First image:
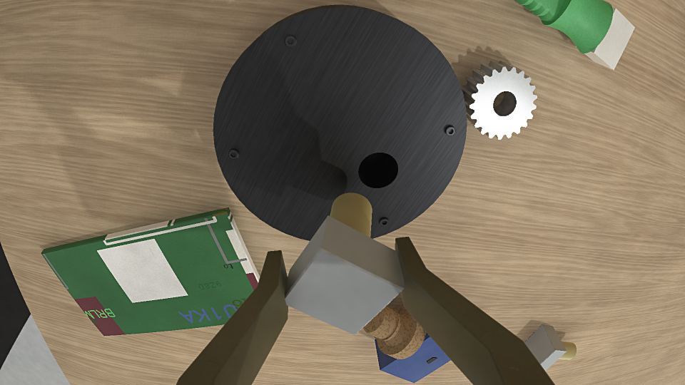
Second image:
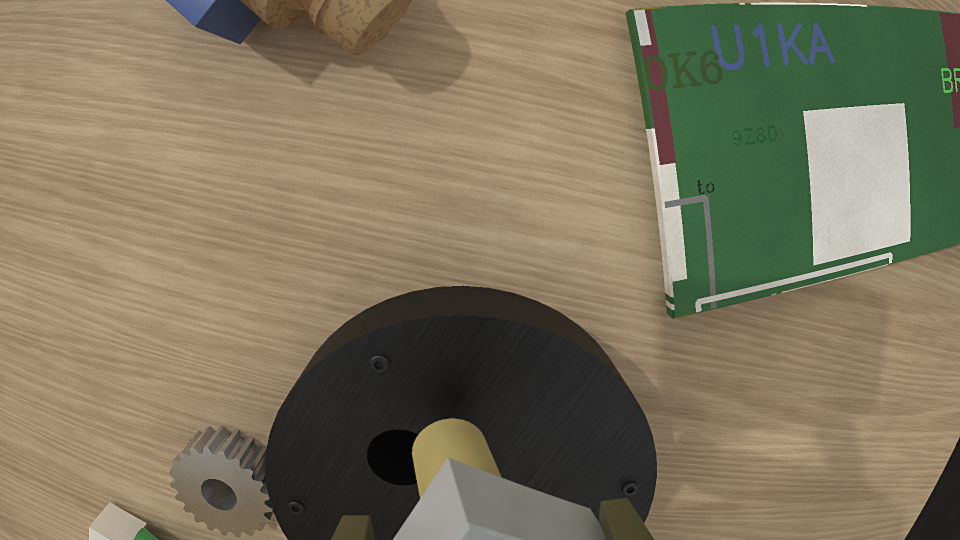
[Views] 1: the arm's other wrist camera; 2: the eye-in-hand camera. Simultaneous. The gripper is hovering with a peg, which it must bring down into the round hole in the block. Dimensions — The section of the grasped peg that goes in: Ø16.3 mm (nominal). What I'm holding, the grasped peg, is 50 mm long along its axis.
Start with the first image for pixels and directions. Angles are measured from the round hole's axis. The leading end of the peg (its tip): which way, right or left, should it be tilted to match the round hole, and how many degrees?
Left, 10°

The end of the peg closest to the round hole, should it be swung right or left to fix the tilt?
It should be swung left.

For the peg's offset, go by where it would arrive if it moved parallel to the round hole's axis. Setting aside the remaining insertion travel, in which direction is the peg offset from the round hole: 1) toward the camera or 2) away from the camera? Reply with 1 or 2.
2

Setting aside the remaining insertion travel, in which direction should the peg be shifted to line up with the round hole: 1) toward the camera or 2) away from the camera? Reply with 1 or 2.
1

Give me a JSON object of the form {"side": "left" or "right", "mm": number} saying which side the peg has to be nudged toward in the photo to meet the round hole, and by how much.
{"side": "right", "mm": 14}
